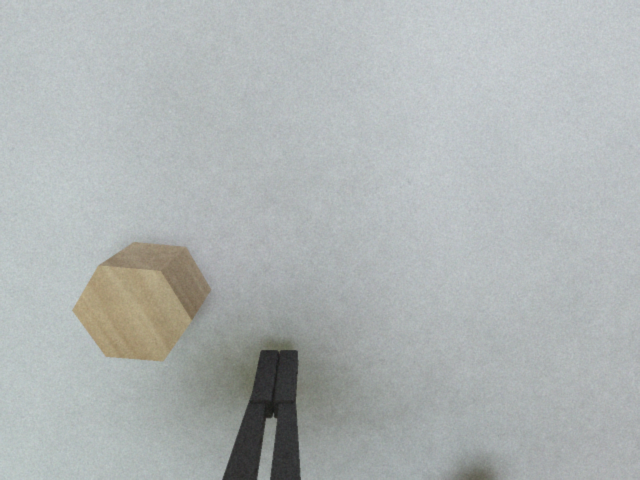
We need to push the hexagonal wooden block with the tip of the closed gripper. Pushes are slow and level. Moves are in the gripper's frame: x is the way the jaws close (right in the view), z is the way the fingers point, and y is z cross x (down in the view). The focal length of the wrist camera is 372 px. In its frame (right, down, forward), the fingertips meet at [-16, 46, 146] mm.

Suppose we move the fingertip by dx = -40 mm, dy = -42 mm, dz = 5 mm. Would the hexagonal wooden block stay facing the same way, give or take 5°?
No

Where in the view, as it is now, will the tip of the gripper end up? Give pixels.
[165, 255]
